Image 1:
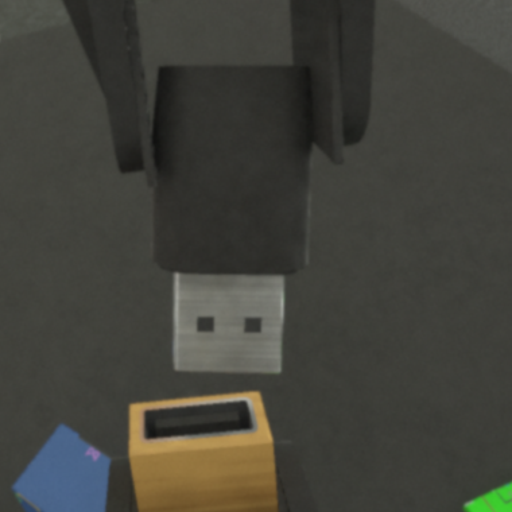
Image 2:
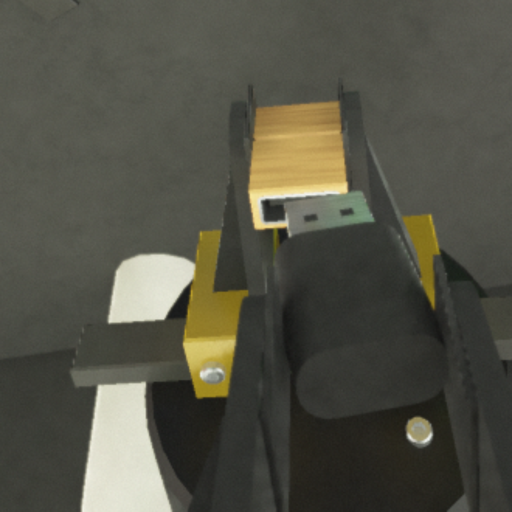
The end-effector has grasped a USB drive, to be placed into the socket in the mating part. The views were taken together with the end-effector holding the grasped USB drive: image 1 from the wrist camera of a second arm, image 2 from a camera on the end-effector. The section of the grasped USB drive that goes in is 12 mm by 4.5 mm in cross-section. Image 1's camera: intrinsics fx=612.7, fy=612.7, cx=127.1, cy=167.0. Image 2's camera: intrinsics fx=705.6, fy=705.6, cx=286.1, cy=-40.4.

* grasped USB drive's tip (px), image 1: [225, 364]
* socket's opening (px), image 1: [196, 419]
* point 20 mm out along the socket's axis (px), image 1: [177, 264]
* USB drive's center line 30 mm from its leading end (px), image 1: [232, 106]
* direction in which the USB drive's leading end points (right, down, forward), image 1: [0.00, 0.99, 0.12]
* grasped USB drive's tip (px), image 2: [324, 209]
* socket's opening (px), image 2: [300, 207]
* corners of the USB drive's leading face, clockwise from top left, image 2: [283, 201], [361, 189], [364, 216], [287, 228]
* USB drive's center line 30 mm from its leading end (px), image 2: [365, 347]
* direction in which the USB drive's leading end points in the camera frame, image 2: [-0.10, -0.16, 0.98]
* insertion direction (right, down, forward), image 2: [0.01, -0.38, 0.92]
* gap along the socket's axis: 4 mm
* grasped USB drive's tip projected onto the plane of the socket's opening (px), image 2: [323, 189]
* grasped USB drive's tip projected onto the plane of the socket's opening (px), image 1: [228, 395]

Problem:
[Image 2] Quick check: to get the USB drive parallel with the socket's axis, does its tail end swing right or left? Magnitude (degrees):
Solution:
left, 7 degrees

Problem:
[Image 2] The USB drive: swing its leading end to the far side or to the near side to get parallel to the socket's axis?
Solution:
near side

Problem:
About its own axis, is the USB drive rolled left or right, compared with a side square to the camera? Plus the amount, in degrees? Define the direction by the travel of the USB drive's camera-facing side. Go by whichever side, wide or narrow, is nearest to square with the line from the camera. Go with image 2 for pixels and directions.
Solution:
right, 9 degrees

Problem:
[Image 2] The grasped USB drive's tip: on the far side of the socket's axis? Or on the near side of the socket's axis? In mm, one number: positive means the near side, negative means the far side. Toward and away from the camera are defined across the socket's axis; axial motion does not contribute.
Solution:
4

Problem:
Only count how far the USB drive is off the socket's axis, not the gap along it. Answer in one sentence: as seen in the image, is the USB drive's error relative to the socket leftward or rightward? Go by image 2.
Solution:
Its error is rightward.

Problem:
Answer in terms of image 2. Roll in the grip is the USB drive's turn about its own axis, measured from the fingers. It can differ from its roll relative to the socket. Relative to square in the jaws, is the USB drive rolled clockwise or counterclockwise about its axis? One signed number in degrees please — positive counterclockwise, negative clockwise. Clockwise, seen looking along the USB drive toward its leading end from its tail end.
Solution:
1

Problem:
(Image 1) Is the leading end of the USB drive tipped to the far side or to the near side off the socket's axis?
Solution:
near side

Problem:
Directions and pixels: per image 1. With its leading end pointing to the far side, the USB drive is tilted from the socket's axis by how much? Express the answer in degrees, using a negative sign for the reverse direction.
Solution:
-13
